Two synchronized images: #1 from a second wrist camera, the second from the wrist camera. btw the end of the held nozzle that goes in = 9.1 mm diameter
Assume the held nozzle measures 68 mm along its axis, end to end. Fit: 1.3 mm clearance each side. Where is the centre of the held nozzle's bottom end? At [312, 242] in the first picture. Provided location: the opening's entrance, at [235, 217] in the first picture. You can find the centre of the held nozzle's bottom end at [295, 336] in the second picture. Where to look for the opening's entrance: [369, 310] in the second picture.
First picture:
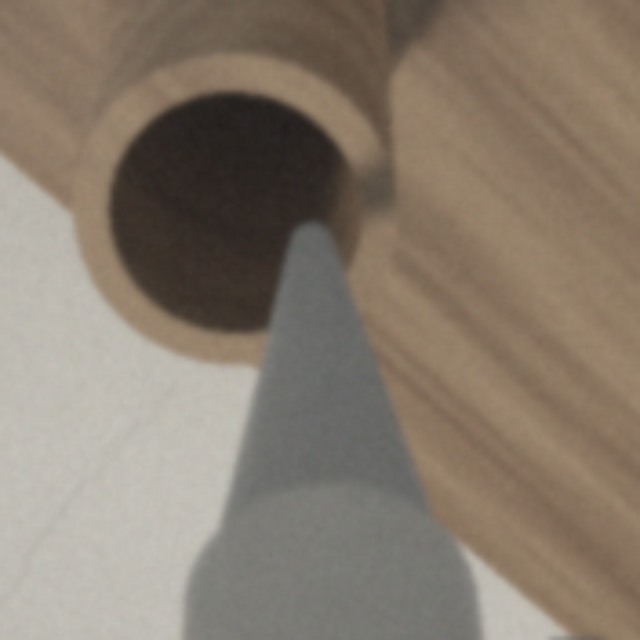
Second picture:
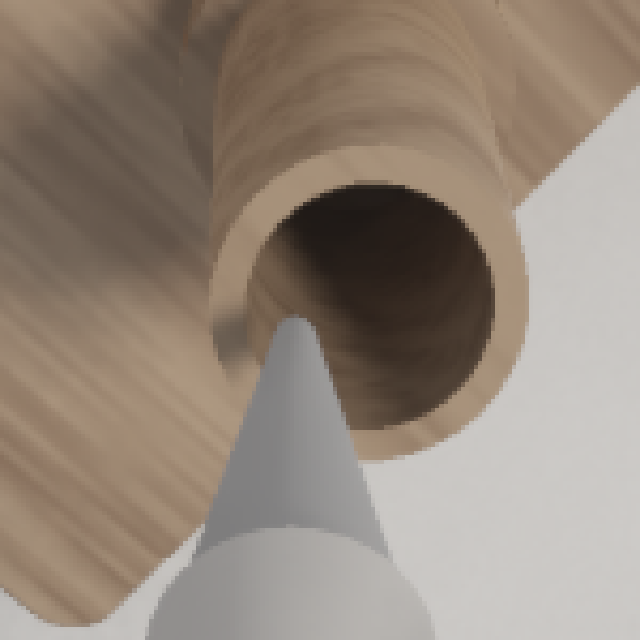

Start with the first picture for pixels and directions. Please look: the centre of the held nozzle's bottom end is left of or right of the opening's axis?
right
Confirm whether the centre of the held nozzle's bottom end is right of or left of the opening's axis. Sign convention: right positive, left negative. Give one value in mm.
4
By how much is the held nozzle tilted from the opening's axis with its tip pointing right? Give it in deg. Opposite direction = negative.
-1
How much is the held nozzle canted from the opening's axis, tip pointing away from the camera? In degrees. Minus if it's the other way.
-1
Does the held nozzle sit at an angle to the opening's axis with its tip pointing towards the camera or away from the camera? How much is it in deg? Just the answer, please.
towards, 1°
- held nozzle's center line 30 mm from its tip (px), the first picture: [330, 609]
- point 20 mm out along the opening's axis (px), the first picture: [223, 427]
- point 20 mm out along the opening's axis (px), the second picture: [390, 506]
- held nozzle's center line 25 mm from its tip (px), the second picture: [291, 595]
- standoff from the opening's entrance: 3 mm
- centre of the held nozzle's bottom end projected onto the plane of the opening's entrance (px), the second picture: [294, 311]
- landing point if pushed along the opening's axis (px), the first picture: [312, 215]
